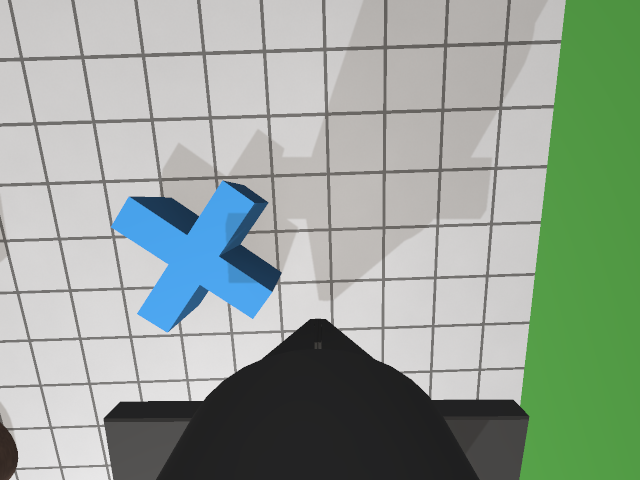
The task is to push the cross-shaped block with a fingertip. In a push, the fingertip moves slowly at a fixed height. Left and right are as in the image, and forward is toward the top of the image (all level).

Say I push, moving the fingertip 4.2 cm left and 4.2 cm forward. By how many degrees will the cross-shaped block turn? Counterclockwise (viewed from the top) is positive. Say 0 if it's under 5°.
16
